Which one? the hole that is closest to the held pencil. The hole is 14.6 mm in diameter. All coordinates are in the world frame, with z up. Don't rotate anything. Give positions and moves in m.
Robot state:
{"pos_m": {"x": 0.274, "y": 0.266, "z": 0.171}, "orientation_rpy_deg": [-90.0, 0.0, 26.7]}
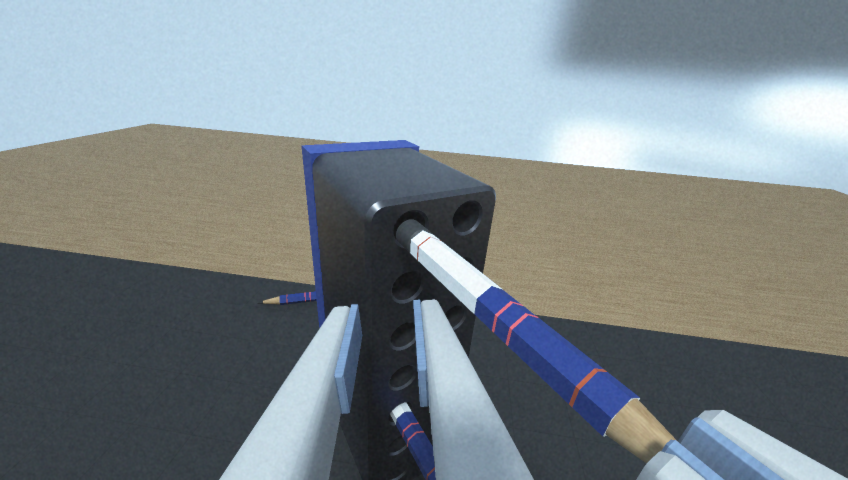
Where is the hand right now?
{"x": 0.274, "y": 0.266, "z": 0.171}
